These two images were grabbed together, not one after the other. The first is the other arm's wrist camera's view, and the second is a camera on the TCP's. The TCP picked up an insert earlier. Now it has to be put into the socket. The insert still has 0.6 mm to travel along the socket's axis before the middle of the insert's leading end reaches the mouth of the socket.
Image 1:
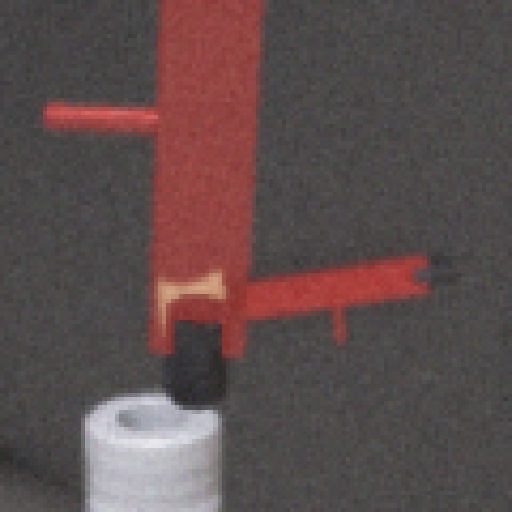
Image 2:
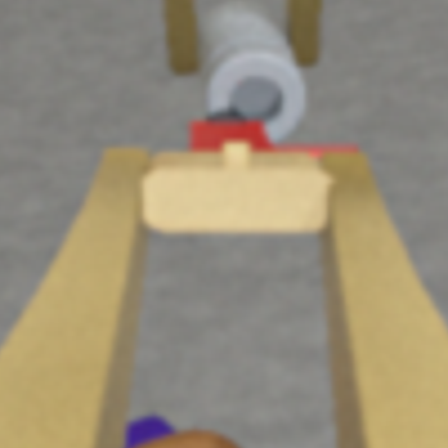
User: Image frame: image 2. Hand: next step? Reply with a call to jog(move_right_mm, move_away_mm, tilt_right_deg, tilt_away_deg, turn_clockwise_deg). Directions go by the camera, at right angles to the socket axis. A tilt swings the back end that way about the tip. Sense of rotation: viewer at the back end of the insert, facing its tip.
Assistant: jog(3.8, -2.2, 0, 13, 0)

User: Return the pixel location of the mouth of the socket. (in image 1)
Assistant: (152, 417)

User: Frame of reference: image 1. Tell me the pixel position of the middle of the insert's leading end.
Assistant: (195, 395)

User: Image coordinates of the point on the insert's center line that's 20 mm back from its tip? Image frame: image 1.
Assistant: (204, 167)

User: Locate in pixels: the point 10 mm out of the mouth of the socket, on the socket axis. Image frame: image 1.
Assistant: (150, 293)

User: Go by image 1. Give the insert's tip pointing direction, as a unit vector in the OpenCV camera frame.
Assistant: [-0.02, 0.86, 0.50]

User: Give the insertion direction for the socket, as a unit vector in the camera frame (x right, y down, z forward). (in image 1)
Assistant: [0.01, 0.96, 0.29]

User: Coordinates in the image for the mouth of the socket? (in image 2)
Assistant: (256, 102)

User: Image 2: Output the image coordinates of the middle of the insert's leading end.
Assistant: (225, 132)

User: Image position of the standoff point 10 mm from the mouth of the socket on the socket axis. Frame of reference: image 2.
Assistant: (264, 131)

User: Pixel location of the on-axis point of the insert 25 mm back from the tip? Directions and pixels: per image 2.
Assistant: (229, 155)

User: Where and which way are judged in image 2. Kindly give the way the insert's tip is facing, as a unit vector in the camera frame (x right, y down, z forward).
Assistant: [-0.03, 0.07, 1.00]

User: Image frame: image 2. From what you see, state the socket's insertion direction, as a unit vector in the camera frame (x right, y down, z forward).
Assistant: [-0.08, -0.16, 0.98]

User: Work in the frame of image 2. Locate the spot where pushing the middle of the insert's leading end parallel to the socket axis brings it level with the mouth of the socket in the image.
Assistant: (225, 130)

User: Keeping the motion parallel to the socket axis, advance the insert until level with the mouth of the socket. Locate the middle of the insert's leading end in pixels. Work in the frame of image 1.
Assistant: (195, 403)

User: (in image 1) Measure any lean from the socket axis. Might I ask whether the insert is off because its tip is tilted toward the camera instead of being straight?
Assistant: No

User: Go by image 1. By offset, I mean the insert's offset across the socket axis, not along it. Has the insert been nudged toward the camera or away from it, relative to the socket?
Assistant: Away from it

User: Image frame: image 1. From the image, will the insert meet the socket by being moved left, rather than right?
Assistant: Yes

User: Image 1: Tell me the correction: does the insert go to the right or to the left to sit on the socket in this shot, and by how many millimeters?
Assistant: To the left, 3.3 millimeters
